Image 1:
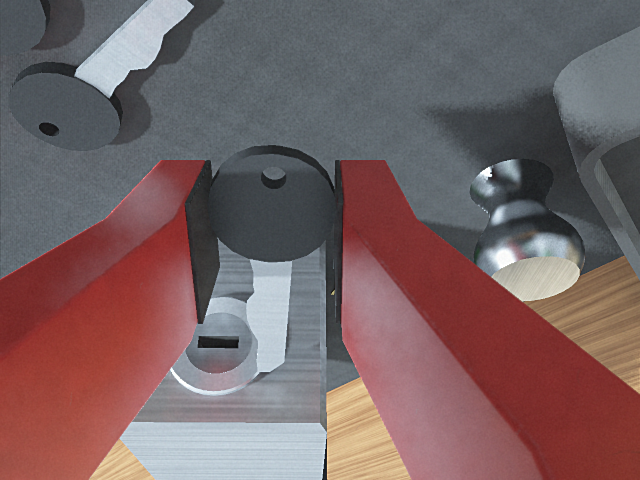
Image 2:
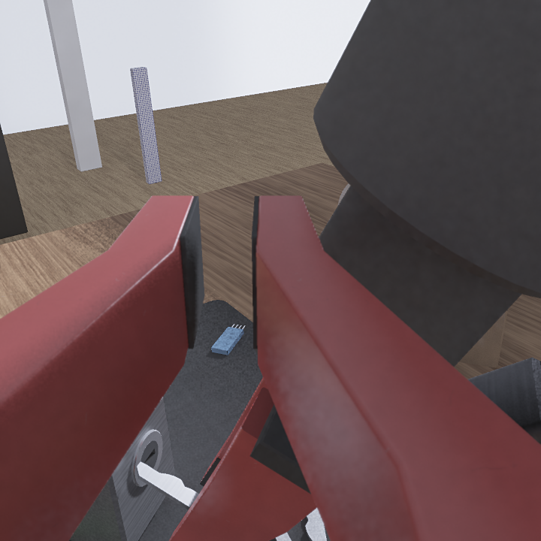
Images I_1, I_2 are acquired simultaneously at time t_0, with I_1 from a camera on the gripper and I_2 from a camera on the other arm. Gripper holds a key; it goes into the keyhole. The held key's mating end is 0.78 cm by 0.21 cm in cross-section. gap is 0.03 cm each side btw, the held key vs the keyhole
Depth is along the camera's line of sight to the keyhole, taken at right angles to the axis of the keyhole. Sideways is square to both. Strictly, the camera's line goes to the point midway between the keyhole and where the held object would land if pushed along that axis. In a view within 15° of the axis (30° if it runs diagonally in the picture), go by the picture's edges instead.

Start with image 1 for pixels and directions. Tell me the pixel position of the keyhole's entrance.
[218, 342]
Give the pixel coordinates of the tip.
[263, 367]
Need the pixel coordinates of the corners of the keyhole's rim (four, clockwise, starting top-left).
[198, 336], [239, 336], [238, 348], [197, 348]
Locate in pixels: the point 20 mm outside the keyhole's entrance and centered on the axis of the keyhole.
[205, 295]
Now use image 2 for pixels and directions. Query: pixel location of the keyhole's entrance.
[149, 458]
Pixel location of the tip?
[138, 465]
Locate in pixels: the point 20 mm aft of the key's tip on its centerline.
[182, 493]
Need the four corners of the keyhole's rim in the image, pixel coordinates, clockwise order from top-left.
[154, 448], [155, 453], [144, 468], [143, 463]
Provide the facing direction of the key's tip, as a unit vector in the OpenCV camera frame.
[-0.87, -0.45, 0.19]
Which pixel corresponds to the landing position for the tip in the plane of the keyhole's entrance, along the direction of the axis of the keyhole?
[133, 464]
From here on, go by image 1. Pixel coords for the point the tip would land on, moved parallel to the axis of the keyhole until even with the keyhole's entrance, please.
[264, 371]
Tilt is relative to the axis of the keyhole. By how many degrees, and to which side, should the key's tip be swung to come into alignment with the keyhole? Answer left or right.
9 degrees, right
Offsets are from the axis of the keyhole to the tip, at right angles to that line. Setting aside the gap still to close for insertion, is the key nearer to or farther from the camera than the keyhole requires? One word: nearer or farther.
nearer
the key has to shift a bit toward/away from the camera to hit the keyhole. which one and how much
away, 8.8 mm
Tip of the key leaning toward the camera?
Yes
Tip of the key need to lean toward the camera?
No
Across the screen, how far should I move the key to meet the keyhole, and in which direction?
7.9 mm to the left
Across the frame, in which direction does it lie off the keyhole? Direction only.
right
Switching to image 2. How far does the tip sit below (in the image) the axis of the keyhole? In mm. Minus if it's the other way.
+3.6
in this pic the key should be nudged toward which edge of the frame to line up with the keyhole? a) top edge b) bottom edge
a
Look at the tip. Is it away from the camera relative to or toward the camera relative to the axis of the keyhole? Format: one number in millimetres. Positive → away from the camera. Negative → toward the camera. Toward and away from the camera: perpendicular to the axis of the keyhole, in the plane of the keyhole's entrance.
-11.2
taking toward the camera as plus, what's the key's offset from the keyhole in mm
+11.2 mm
